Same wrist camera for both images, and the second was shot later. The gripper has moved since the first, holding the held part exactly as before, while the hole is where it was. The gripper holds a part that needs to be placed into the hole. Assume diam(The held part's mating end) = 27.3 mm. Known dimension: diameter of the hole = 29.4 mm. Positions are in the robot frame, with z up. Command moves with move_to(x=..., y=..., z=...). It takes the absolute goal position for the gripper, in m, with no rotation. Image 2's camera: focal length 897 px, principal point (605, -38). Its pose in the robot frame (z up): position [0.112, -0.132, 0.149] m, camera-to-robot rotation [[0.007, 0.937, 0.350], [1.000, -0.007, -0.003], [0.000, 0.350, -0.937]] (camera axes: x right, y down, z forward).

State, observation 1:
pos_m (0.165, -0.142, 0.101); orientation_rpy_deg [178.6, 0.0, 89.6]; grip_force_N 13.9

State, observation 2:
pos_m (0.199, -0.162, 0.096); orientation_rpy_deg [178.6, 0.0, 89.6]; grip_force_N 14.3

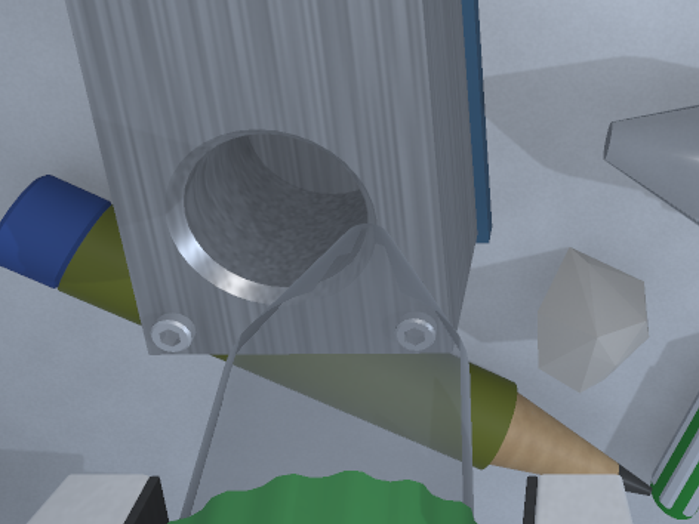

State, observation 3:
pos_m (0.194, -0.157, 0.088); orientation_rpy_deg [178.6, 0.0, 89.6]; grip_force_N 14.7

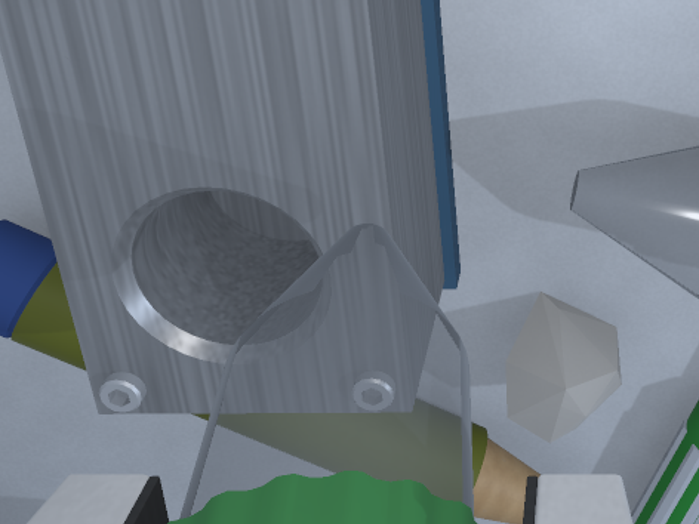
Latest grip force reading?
14.7 N

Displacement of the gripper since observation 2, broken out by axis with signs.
(-0.005, 0.005, -0.008)

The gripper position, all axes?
(0.194, -0.157, 0.088)
